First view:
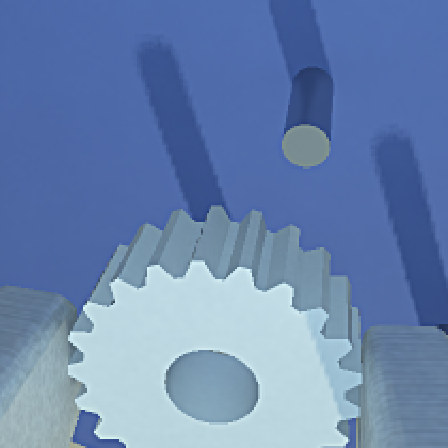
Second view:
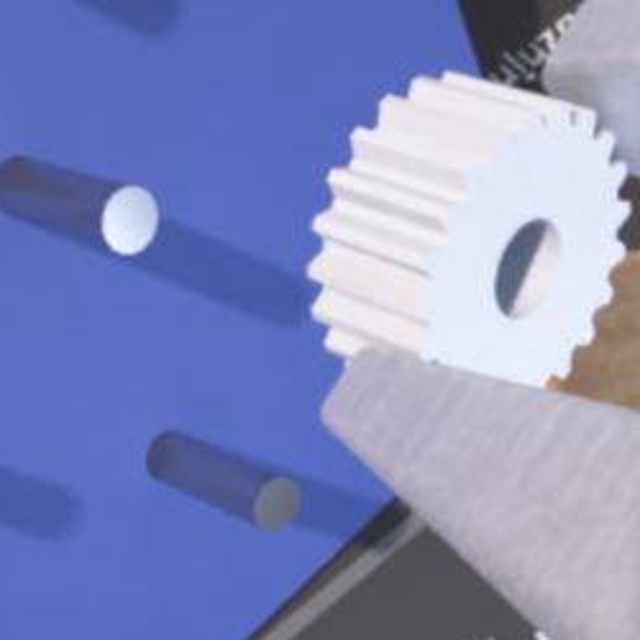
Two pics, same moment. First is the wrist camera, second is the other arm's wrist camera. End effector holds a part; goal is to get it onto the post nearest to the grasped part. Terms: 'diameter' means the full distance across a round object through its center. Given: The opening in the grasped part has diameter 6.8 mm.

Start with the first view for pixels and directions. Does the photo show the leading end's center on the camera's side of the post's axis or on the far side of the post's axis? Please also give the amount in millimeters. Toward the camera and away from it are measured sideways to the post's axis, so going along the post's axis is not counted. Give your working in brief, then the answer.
The first view: leading end at (227, 321), post at (305, 146)
The second view: leading end at (418, 231), post at (130, 220)
Let g be the gap along the axis, d the offset away from the first view's camera, and s the offset to the right in the first view
s ≈ -4.6 mm
In the first view it looks 15.6 mm out along the axis: 0.45 g + 0.89 d + 0.04 s = 15.6
In the second view it looks 19.5 mm out along the axis: 0.59 g - 0.71 d - 0.39 s = 19.5
Solving: g = 31.9 mm, d = 1.6 mm
=> 1.6 mm to the far side
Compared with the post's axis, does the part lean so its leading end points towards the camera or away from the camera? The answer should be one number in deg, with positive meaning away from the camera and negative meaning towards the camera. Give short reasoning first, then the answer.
If it were straight, the part would be seen about 39° from end-on
It's seen about 31° from end-on
Its tail end leans 39 - 31 = 8° towards the camera, so its leading end points away from the camera
=> 8
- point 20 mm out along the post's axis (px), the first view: (294, 240)
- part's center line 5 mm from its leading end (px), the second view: (472, 250)
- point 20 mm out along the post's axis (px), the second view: (282, 264)
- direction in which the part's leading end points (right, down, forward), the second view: [-0.67, -0.41, 0.62]
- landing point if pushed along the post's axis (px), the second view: (153, 165)
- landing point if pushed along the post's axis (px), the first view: (263, 151)
